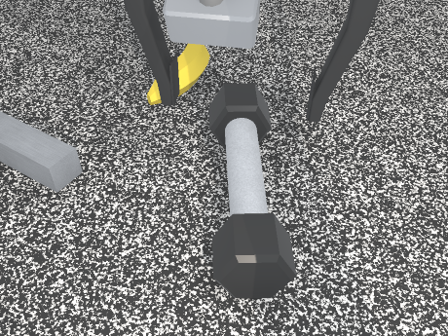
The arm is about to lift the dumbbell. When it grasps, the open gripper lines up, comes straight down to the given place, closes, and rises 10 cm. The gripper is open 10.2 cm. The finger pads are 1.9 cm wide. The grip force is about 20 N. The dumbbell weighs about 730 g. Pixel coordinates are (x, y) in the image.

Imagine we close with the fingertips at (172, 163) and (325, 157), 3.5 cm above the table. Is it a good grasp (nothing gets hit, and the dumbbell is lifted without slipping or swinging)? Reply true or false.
false
